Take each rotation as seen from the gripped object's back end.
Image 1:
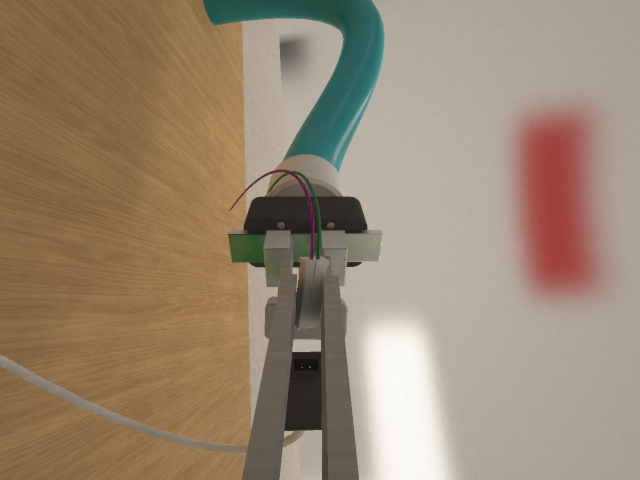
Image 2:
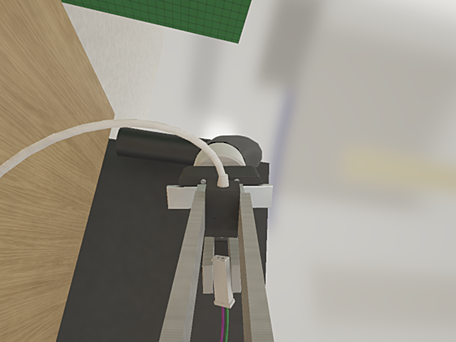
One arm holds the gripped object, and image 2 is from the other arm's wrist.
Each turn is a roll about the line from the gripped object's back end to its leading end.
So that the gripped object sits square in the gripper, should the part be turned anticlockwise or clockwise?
clockwise
